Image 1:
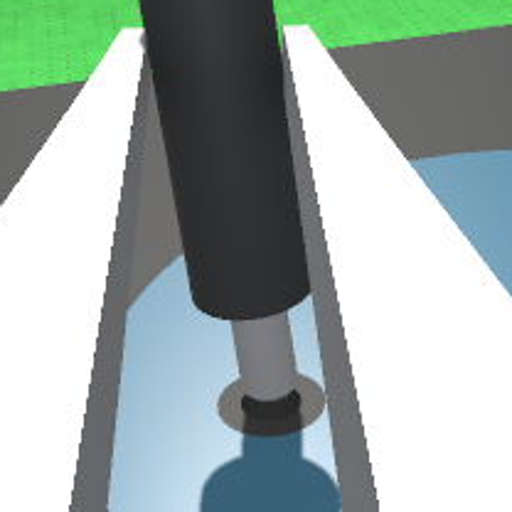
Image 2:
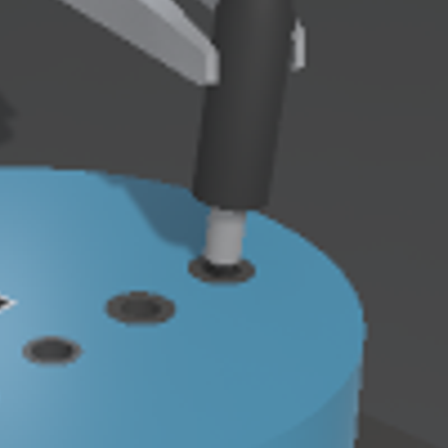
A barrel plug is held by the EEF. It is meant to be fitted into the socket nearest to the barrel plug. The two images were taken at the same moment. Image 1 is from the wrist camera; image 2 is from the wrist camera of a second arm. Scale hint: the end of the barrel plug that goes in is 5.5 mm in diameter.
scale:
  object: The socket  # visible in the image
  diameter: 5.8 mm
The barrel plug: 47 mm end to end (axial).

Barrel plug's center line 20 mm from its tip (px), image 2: (238, 140)
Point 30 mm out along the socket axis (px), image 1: (247, 107)
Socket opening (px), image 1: (271, 402)
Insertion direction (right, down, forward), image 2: [-0.10, 0.91, 0.41]
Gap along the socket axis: 0.14 cm
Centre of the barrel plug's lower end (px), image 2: (221, 261)
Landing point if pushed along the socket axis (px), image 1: (272, 402)
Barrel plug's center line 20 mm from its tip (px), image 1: (239, 197)
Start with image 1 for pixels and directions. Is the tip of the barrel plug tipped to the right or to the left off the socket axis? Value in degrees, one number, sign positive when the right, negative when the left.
+4.4
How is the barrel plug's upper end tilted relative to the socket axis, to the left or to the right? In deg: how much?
4.4° left
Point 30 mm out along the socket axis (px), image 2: (232, 87)
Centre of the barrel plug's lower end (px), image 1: (271, 389)
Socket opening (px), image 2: (221, 269)
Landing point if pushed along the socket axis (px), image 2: (220, 269)
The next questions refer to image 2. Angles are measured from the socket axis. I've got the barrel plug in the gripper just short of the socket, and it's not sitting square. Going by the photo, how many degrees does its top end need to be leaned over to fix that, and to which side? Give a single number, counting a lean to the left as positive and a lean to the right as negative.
4.0°
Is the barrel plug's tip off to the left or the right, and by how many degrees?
The left, 4.0°
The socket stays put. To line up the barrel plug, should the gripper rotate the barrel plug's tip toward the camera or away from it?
Rotate the tip 1.7° away from the camera.
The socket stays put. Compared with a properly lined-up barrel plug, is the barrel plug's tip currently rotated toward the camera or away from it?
The tip is rotated 1.7° toward the camera.
